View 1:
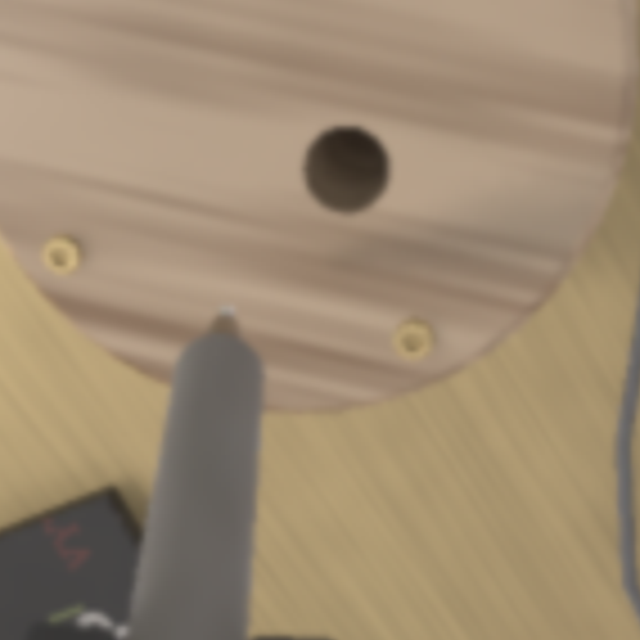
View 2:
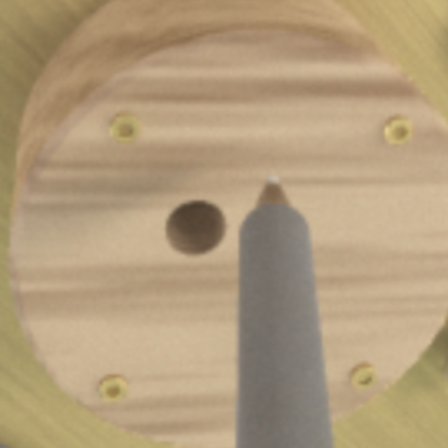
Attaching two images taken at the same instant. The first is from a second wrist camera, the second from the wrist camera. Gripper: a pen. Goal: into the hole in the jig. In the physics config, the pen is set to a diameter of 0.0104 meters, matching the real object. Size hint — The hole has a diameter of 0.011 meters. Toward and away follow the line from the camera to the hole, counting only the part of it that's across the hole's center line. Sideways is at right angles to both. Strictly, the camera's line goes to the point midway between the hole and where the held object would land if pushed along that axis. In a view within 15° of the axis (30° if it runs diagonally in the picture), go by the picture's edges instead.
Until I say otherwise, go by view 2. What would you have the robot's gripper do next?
Tilt the pen's tail end 9° right and 3° to the far side, pivoting on its leading end. Shift the pen 15.0 mm left and 11.4 mm to the far side. Then push it straight in.

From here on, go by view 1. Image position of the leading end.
[227, 309]

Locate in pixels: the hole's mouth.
[346, 170]

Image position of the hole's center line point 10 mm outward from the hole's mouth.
[333, 195]

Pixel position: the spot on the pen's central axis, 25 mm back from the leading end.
[216, 399]

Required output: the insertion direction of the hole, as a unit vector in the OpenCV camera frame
[0.24, -0.56, 0.80]

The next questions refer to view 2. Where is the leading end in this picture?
[271, 177]

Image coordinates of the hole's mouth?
[195, 228]

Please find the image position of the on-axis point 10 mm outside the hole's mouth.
[203, 256]

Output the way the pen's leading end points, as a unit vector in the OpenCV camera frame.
[-0.04, -0.35, 0.93]

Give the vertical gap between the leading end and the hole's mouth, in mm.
12.8

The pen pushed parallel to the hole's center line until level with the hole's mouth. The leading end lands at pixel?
[257, 145]

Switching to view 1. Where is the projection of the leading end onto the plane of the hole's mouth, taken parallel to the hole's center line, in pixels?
[248, 272]
